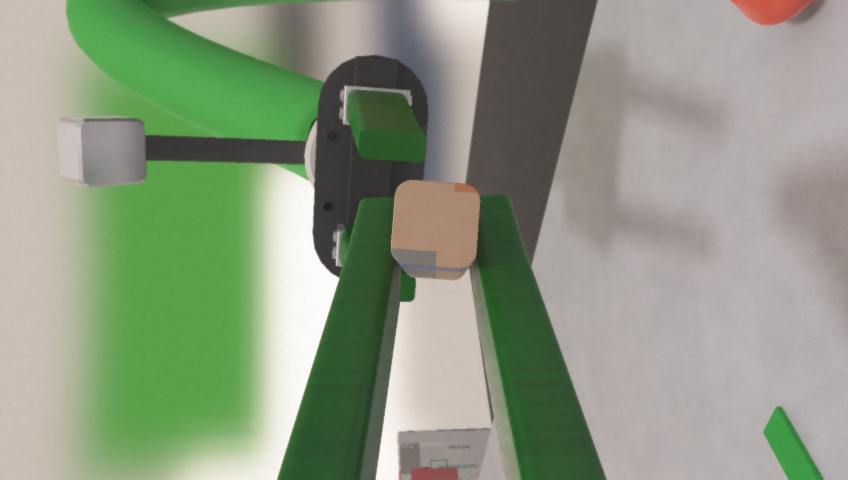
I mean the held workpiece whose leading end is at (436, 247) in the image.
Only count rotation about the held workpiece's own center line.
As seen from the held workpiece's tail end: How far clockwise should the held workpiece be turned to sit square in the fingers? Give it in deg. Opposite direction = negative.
-5.3
